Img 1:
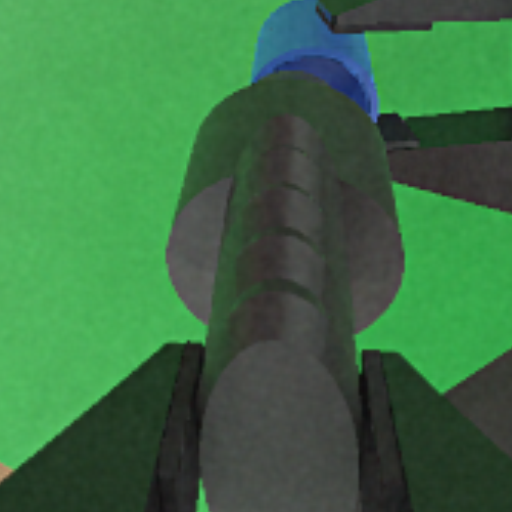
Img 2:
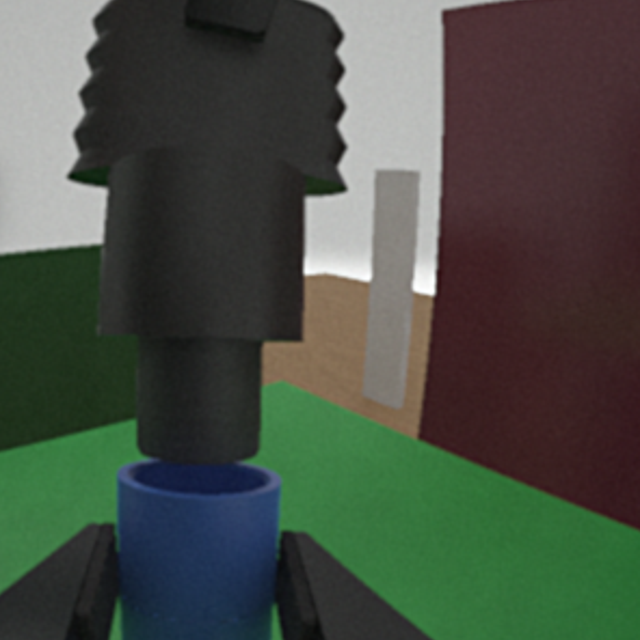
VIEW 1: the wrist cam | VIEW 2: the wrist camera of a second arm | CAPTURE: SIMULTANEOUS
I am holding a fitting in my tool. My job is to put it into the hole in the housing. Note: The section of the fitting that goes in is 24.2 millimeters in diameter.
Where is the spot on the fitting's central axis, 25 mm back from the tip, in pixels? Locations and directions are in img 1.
[288, 176]

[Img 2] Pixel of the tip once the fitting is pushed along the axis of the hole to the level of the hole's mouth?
[197, 469]

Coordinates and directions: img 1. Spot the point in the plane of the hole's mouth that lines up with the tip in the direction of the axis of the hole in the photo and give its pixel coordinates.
[292, 109]

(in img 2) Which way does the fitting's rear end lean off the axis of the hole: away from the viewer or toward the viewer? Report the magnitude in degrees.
0°

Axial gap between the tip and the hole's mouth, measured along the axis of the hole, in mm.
3.5 mm

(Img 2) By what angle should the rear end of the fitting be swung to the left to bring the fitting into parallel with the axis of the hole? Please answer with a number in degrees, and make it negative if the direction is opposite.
-1

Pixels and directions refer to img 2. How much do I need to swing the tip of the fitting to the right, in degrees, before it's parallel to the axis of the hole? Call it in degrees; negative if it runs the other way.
-1

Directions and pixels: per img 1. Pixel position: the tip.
[291, 116]

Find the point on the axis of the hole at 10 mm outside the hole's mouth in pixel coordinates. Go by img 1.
[313, 129]

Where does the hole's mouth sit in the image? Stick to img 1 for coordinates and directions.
[312, 109]

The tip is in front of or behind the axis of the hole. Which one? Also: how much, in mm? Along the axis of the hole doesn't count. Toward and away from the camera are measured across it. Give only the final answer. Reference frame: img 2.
Behind, 4.8 mm

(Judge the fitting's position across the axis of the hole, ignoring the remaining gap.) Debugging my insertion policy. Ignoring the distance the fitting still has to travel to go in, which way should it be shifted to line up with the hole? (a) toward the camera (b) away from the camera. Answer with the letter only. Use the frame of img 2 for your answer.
a

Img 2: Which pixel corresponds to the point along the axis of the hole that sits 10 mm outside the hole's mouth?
[201, 422]

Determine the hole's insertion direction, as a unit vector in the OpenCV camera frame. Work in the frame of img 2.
[-0.05, 1.00, -0.05]

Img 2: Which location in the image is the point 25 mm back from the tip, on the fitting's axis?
[201, 323]

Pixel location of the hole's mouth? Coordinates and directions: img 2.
[199, 475]

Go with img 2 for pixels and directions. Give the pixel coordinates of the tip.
[198, 451]

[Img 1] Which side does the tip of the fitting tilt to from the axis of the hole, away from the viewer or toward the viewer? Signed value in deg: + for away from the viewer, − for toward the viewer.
-1

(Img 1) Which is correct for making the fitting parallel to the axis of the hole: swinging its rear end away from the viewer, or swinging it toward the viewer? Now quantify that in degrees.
Toward, 1°
